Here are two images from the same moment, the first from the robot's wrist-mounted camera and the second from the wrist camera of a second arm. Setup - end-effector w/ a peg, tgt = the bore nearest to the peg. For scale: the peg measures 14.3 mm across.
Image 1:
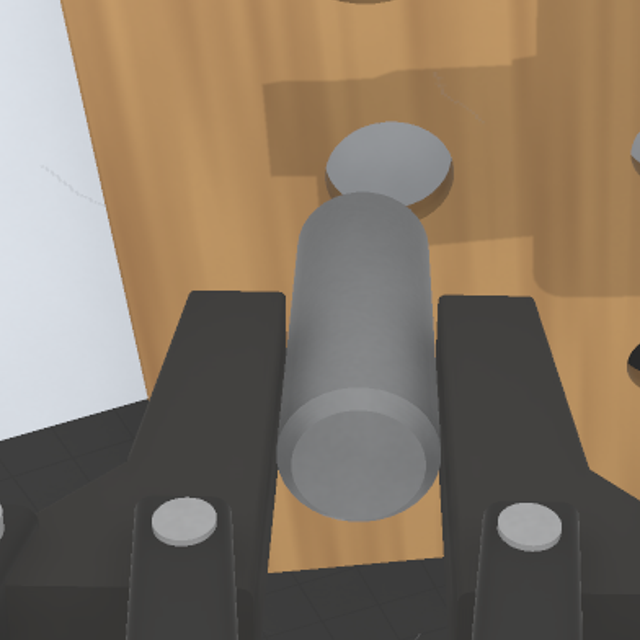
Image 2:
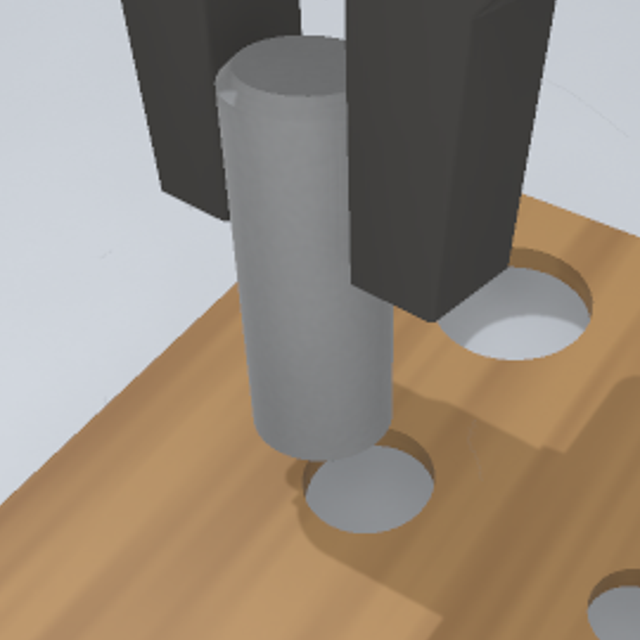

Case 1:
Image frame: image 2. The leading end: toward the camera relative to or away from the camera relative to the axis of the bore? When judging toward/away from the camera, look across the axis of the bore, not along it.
Away

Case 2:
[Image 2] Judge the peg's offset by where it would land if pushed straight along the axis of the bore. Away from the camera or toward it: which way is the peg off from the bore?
away

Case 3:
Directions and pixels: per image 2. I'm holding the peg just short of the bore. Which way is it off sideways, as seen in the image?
Left.

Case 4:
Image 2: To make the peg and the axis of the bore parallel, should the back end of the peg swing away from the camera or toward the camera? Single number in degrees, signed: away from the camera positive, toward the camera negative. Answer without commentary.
-8

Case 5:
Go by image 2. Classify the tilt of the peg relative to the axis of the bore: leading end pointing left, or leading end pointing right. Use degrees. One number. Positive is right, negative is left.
-4

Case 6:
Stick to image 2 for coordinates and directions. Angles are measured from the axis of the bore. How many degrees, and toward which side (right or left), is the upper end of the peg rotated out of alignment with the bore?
4° to the right
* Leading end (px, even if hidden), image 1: (363, 243)
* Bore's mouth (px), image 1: (389, 175)
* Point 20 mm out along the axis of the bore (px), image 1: (399, 288)
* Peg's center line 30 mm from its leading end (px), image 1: (359, 408)
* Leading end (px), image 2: (323, 422)
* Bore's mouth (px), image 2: (368, 478)
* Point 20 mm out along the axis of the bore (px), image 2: (355, 355)
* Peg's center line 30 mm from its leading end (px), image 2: (310, 160)
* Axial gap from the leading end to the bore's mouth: 9.6 mm
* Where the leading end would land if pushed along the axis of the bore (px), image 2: (332, 477)
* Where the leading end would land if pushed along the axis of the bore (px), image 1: (360, 192)

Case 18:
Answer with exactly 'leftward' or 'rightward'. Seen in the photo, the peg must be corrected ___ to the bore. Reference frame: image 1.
rightward

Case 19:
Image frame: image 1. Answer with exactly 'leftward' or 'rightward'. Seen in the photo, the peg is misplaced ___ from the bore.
leftward

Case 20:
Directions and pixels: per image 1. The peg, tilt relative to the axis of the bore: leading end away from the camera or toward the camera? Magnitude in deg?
Away, 9 degrees

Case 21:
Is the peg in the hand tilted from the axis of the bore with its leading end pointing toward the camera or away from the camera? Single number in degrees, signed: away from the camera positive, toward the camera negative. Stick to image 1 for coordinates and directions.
+9
